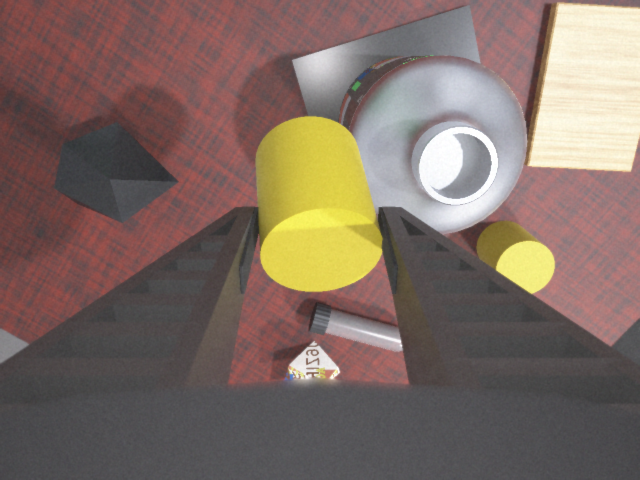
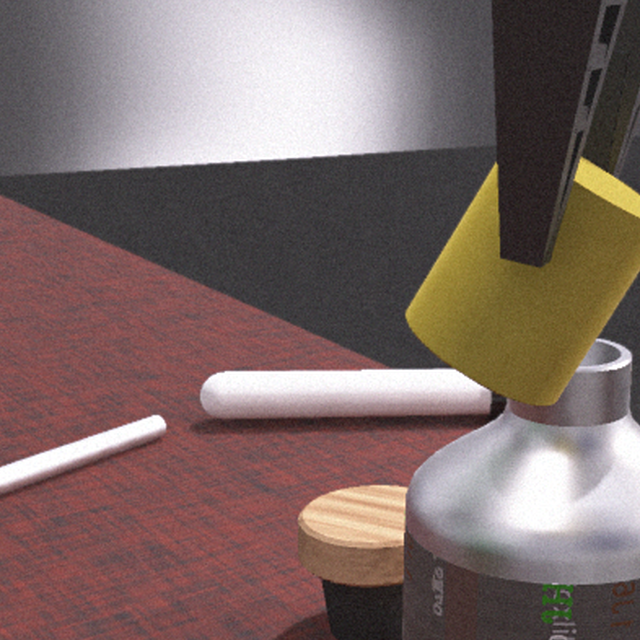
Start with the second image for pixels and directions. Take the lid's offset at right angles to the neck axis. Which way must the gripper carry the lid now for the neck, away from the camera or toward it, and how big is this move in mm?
Away from the camera, 34 mm.

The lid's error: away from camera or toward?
Toward the camera.

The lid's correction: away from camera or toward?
Away from the camera.

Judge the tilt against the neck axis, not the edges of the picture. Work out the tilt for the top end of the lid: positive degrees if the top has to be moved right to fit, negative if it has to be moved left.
-29°

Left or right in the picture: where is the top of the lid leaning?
Right

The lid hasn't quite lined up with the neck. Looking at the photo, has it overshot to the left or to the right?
It has overshot to the left.

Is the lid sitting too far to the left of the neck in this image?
Yes

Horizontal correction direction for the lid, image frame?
right
